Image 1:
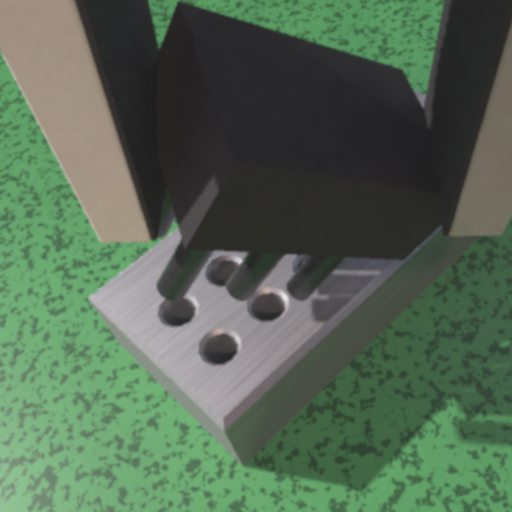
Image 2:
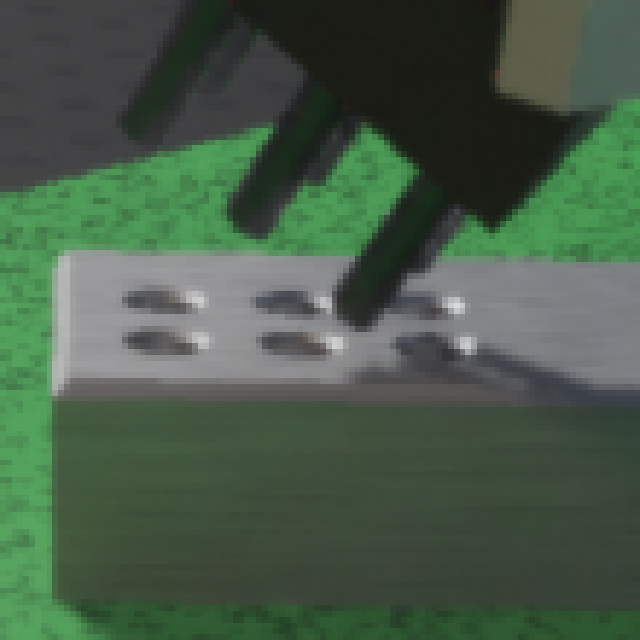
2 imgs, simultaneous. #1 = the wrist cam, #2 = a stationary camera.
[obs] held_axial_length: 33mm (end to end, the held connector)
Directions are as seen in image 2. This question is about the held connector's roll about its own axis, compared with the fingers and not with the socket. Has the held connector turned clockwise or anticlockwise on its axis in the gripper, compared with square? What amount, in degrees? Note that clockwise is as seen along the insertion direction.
Anticlockwise, 20°
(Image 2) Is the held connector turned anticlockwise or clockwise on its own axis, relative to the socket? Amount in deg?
Clockwise, 25°
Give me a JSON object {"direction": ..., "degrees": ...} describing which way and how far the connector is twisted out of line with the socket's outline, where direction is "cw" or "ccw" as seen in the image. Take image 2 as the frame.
{"direction": "cw", "degrees": 25}
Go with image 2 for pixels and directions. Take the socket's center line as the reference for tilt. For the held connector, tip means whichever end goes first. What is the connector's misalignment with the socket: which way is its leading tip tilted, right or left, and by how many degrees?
Left, 27 degrees
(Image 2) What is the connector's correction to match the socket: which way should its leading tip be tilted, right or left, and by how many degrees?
Right, 27 degrees
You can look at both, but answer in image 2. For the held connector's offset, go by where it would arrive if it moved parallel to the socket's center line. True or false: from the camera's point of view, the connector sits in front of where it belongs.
True
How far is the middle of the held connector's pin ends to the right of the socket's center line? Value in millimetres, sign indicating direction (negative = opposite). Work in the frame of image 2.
-2.3
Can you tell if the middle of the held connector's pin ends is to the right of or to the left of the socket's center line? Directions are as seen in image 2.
Left
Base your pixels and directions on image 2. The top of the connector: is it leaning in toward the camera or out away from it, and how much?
In toward the camera, 23 degrees
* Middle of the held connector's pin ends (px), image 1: (229, 259)
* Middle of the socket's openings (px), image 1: (246, 287)
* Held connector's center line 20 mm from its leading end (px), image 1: (285, 178)
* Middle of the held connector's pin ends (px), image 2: (276, 193)
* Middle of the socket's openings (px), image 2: (297, 323)
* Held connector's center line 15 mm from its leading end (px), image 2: (361, 63)
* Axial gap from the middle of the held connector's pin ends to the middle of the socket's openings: 11.8 mm
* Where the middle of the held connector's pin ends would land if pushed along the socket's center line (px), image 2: (271, 327)
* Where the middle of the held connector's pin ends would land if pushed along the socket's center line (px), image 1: (241, 299)
